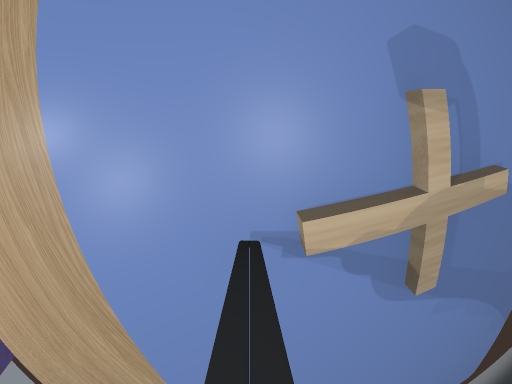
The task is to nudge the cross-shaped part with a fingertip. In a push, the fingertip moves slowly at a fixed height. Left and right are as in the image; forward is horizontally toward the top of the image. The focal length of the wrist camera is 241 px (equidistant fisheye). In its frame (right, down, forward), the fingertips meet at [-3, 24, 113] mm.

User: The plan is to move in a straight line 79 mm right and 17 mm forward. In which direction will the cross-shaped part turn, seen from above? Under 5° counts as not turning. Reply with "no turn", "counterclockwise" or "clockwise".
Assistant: no turn

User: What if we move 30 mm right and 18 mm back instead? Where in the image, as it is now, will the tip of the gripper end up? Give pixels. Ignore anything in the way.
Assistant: [308, 271]
